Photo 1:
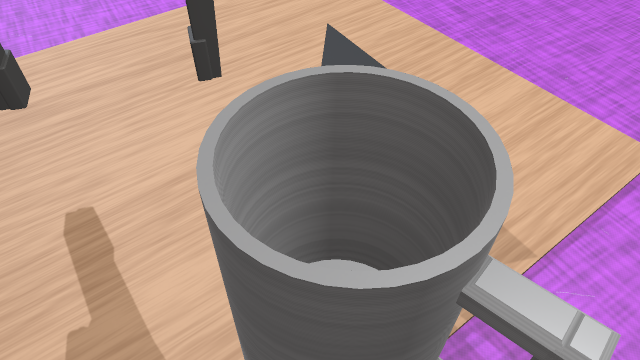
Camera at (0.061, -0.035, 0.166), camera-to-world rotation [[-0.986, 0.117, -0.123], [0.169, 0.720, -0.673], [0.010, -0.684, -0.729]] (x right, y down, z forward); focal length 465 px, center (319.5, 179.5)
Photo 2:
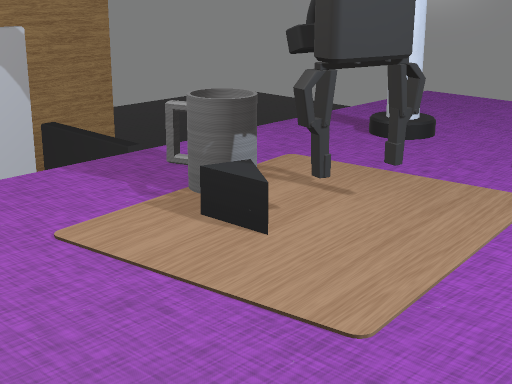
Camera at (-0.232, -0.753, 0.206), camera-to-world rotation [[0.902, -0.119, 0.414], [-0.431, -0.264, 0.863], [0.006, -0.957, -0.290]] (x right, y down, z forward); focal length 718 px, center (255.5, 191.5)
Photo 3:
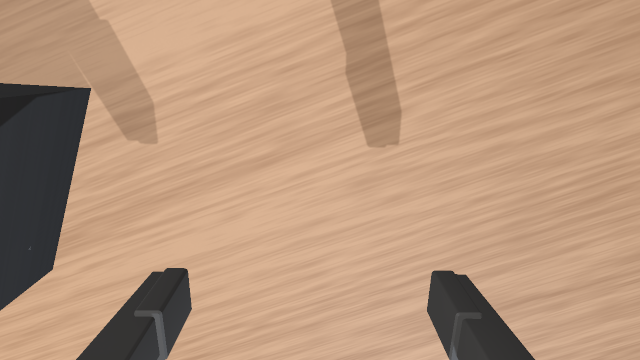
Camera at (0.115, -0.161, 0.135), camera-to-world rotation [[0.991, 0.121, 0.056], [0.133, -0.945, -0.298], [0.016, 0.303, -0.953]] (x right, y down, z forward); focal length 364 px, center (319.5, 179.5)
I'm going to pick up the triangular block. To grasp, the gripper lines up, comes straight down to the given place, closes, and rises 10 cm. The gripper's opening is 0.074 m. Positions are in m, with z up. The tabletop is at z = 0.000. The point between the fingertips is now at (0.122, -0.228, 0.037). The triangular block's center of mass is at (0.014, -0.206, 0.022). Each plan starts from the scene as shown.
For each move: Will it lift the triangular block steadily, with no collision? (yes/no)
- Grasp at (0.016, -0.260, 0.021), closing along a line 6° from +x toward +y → yes
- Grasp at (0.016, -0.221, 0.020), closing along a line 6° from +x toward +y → yes
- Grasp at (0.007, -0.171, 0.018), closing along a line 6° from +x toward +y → no
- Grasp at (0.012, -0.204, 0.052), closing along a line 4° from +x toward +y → no
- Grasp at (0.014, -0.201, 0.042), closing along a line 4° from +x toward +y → yes
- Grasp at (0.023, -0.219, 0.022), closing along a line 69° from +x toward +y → no
